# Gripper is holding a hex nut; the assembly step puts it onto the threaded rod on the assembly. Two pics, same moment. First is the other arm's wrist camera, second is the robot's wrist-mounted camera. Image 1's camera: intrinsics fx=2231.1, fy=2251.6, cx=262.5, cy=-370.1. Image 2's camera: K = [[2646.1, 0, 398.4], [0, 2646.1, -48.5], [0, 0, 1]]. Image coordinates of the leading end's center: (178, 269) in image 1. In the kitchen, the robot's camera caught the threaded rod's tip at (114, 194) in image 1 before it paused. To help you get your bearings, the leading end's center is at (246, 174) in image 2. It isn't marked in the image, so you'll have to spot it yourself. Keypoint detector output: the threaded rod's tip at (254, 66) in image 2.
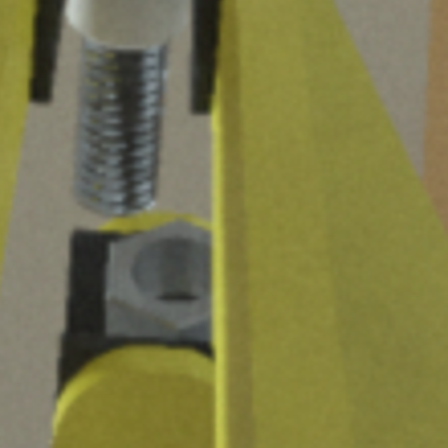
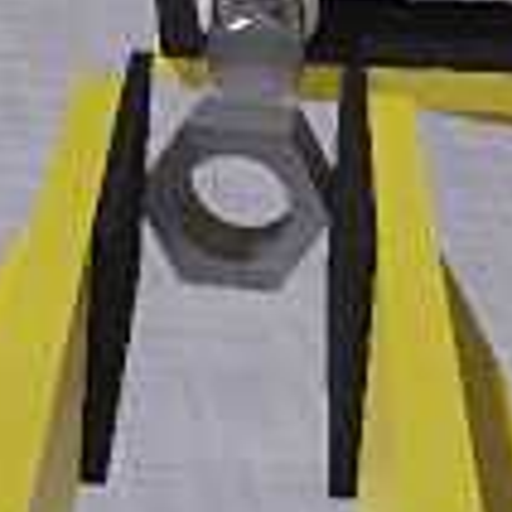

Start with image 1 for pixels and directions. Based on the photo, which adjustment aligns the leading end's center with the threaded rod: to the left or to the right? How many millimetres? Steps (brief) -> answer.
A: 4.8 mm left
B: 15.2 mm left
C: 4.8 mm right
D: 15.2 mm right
Leading end at (178, 269), threaded rod at (114, 194)
Gap along the axis ≈ 5.6 mm
Pushed straight on, it lands at (184, 199)
Its miss has a component of 70.0 px to the right
Scale that way ≈ 14.67 px/mm
Offset = 70.0 / 14.67 = 4.8 mm
=> A

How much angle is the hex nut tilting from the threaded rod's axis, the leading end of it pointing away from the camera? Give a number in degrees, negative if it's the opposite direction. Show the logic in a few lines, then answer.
Leading end at (178, 269)
10 mm back along its center line: (176, 379)
If it were straight, that would be at (167, 391)
The difference has a component of 11.4 px further from the camera
At about 9.17 px/mm, that's 11.4 / 9.17 = 1.2 mm
Its tail end leans asin(1.2 / 10) = 7° that way, so its leading end points nearer to the camera
=> -7
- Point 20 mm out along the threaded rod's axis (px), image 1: (95, 439)
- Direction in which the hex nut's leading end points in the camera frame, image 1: [0.03, -0.90, -0.44]
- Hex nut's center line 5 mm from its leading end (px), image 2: (233, 209)
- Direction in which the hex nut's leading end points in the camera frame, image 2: [0.09, -0.31, 0.95]
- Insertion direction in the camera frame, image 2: [-0.03, -0.26, 0.97]
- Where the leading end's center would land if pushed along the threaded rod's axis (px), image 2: (248, 142)

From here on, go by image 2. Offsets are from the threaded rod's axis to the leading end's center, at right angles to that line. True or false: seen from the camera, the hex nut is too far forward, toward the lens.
False

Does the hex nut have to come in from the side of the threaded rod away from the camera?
Yes
